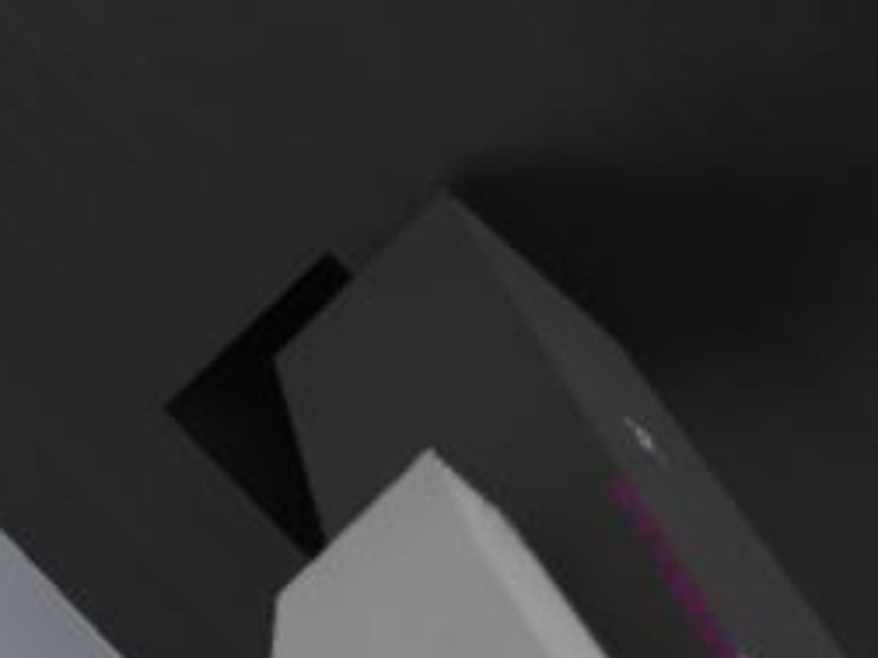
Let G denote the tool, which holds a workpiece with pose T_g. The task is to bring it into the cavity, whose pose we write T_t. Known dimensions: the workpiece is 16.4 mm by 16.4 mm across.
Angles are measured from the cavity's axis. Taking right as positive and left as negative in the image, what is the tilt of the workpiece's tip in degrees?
-17°

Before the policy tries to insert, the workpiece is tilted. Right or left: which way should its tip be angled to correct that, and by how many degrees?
Right, 17 degrees

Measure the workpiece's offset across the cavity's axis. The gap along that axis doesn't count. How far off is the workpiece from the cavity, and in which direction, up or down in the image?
7.2 mm up

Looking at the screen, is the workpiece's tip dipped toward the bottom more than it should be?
No

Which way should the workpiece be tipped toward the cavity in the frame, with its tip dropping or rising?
dropping

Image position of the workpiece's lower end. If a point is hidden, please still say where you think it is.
(442, 346)

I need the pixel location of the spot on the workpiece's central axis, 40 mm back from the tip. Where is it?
(562, 586)

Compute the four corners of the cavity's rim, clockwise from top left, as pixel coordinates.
(161, 408), (327, 250), (504, 427), (329, 579)

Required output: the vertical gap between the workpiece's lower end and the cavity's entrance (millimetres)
4.3 mm

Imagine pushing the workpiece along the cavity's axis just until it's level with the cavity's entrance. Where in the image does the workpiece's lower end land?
(451, 332)

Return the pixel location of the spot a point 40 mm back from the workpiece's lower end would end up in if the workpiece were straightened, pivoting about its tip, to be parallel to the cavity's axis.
(336, 516)
